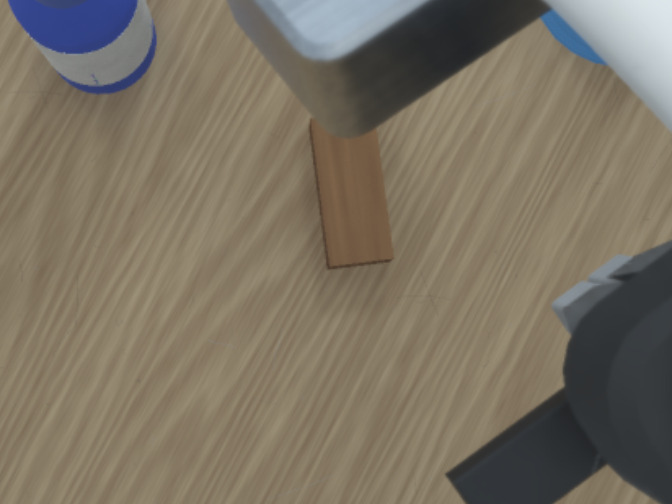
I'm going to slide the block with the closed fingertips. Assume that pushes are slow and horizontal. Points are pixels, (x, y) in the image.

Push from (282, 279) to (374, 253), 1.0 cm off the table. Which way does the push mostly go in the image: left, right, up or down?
right

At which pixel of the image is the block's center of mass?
(350, 191)

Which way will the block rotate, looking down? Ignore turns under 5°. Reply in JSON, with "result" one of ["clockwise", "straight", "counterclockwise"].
{"result": "counterclockwise"}
